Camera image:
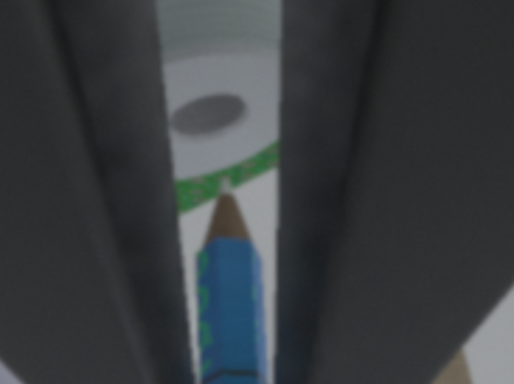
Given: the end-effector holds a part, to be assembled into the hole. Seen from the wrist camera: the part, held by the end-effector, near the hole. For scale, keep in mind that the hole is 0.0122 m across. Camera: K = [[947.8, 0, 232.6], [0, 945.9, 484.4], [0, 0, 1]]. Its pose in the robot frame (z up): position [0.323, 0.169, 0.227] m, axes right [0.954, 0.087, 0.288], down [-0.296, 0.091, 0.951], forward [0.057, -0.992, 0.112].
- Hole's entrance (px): (208, 118)
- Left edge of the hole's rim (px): (170, 129)
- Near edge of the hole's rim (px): (203, 99)
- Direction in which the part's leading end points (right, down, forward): [-0.04, -0.94, 0.34]
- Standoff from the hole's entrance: 11.7 mm
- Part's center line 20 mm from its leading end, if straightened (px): (256, 306)
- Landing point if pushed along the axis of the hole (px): (207, 109)
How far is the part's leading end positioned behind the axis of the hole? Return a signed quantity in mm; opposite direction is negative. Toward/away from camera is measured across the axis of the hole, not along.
-2.7
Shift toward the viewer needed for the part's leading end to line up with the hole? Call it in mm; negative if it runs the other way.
-2.7
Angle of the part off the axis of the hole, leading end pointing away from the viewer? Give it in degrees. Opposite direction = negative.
15
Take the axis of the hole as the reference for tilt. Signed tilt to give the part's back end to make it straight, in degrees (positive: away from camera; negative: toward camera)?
+15°
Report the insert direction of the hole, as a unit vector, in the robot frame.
[0.07, -0.22, -0.97]
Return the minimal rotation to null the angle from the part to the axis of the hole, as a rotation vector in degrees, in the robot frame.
[13, 11, -2]
